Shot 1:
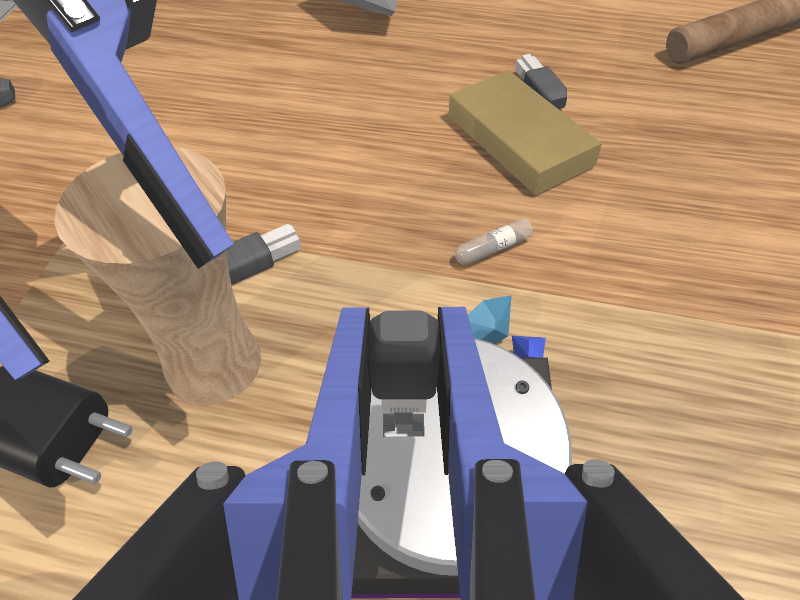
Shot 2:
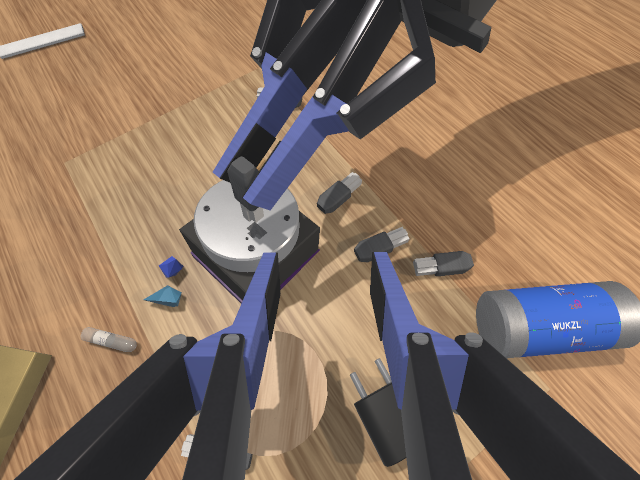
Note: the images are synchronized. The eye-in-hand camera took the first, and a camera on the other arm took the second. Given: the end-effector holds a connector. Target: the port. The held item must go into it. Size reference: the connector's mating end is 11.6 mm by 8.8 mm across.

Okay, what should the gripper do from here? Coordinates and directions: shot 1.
It's lined up and straight, so push it straight in.
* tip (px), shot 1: (404, 401)
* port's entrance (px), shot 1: (403, 424)
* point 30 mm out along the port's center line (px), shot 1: (402, 383)
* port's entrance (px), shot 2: (256, 230)
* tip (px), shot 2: (253, 214)
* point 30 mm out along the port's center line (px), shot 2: (251, 203)
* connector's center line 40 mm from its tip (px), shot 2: (243, 168)
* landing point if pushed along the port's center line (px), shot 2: (256, 230)
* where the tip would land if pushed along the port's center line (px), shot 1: (404, 425)
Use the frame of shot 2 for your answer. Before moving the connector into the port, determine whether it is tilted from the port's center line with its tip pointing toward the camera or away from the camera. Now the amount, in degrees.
0 degrees
